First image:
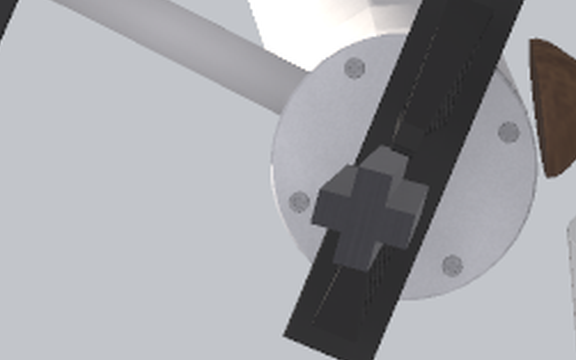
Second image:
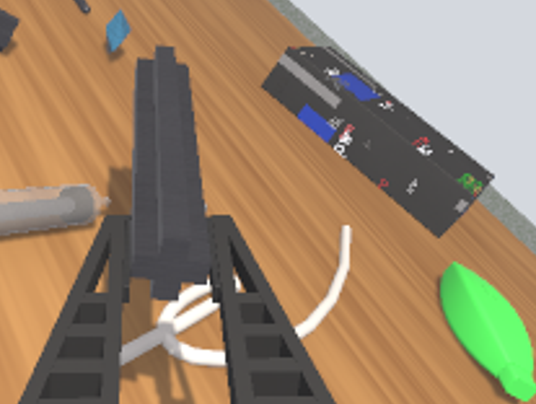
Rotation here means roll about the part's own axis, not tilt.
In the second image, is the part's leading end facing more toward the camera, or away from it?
away
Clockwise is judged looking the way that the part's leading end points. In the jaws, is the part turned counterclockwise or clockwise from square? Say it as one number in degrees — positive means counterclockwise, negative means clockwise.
-7.5
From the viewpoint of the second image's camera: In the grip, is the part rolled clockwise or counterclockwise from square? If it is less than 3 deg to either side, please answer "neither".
clockwise
